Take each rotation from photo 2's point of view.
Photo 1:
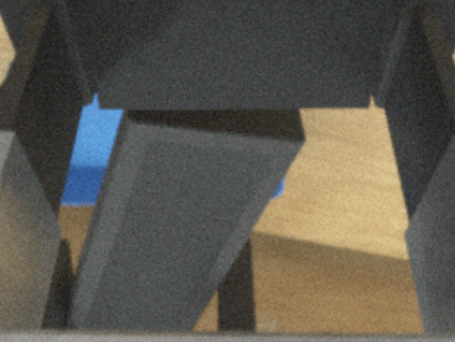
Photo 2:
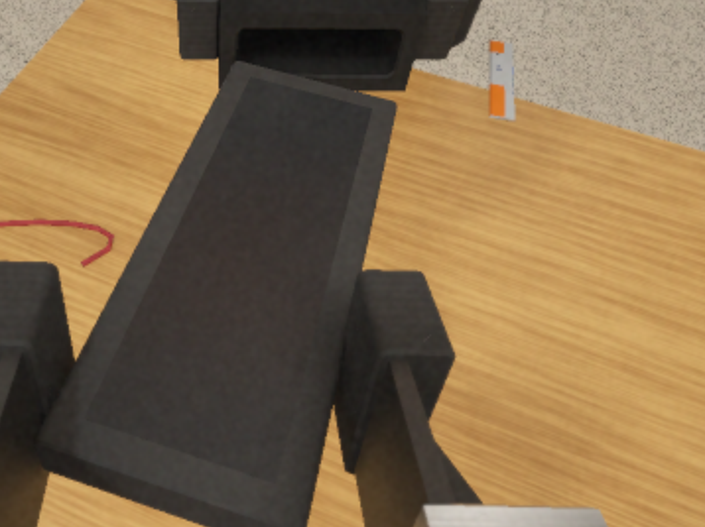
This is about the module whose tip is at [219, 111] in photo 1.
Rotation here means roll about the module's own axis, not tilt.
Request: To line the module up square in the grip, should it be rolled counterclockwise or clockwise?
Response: Counterclockwise
